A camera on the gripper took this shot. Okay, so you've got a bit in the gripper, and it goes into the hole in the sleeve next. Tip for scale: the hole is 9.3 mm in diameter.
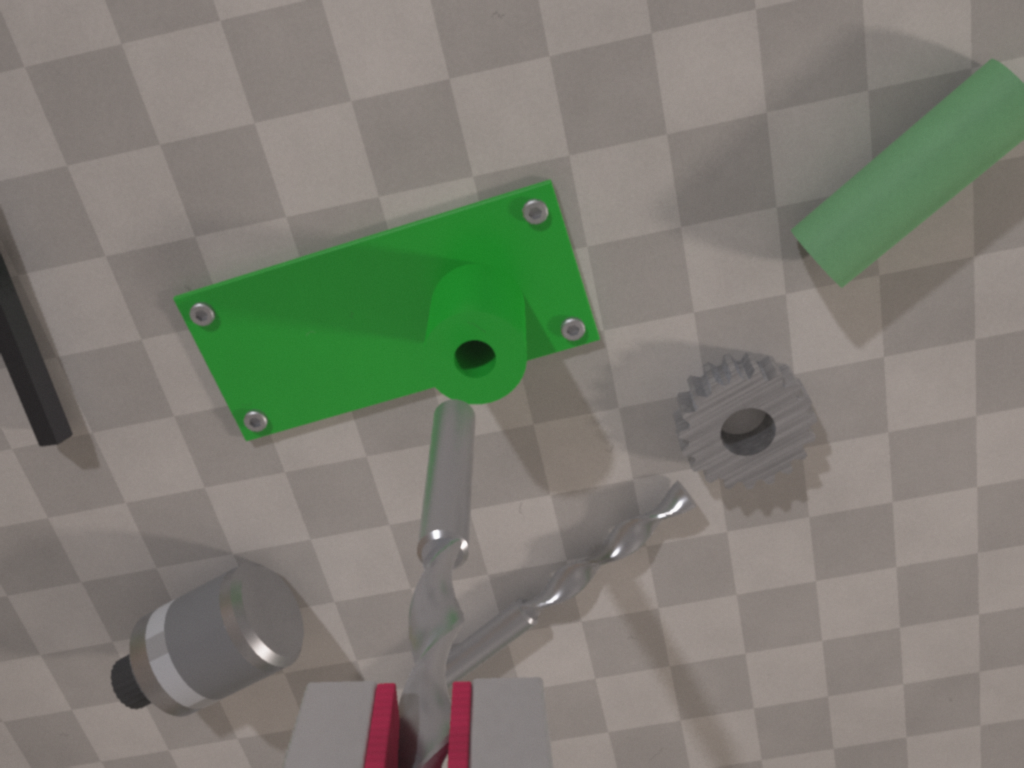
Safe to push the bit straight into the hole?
No. Shift the bit 3 mm right and 4 mm toward the camera. Then push it straight in.

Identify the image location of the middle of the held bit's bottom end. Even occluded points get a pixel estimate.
(454, 415)

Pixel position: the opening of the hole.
(474, 359)

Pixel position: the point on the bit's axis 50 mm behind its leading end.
(441, 568)

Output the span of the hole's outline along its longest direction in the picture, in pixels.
43 px

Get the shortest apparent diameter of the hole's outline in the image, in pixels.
38 px

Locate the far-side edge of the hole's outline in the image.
(473, 377)

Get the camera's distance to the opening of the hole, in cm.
22.7 cm

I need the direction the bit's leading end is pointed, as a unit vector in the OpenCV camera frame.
[0.00, -0.47, 0.88]

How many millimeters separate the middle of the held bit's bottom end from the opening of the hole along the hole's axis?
18 mm

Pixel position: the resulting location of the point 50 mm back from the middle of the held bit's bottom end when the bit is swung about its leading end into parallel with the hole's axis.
(441, 568)

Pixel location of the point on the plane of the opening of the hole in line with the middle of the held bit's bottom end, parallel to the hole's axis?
(458, 374)
